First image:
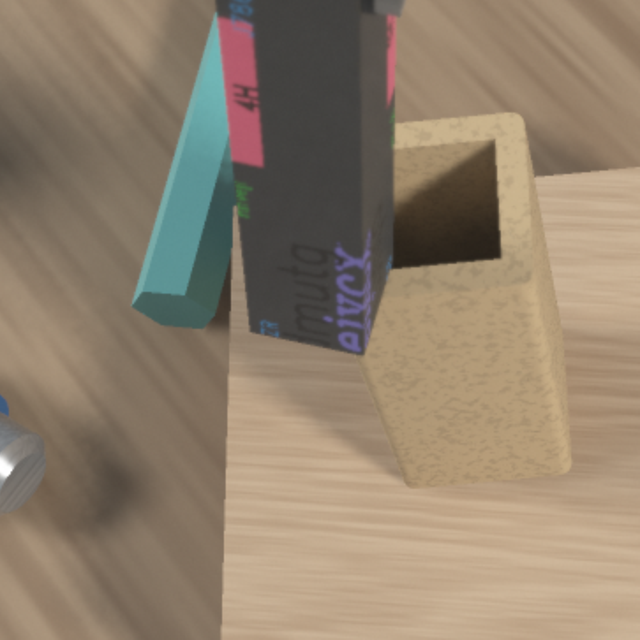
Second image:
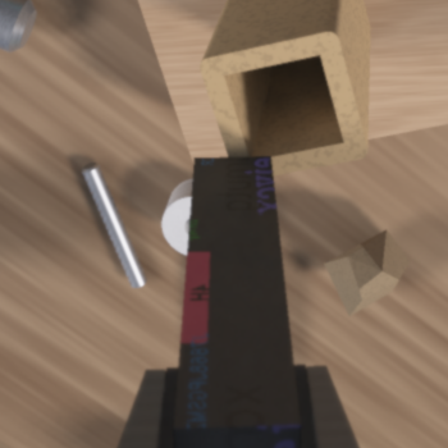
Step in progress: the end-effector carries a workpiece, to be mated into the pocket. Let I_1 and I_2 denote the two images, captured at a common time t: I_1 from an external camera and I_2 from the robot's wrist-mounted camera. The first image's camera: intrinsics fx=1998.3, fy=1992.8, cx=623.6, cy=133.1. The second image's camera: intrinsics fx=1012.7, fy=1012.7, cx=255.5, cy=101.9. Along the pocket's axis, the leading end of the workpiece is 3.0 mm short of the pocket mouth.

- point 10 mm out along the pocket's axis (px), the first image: (419, 169)
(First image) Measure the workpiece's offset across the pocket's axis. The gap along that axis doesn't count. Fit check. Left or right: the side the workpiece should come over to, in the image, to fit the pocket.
Right
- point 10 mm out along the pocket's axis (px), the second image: (280, 131)
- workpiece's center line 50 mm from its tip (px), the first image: (313, 78)
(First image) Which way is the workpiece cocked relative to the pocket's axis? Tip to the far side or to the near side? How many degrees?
near side, 1°
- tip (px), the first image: (322, 295)
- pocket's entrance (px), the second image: (284, 109)
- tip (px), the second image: (233, 191)
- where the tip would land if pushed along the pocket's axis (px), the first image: (326, 305)
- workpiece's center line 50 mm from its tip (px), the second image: (235, 320)
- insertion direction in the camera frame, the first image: [0.05, 0.53, 0.85]
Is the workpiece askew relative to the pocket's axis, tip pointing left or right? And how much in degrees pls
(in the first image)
left, 10°
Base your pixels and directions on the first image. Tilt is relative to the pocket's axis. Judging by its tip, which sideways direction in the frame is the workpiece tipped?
Left
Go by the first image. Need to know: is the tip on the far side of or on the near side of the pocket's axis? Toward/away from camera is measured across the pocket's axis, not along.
near side
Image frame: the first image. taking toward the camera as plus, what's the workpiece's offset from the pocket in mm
+10.4 mm
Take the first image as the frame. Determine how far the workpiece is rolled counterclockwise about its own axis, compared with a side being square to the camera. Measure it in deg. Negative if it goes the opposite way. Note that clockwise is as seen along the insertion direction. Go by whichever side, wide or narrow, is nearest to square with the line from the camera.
-18
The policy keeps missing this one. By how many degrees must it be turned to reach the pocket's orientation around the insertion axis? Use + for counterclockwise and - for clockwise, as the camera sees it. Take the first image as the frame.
15°
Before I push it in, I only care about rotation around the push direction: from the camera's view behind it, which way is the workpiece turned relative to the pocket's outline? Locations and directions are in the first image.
Clockwise
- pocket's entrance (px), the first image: (429, 204)
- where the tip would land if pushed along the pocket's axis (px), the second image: (235, 184)
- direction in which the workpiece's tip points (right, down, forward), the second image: [-0.03, -0.34, 0.94]
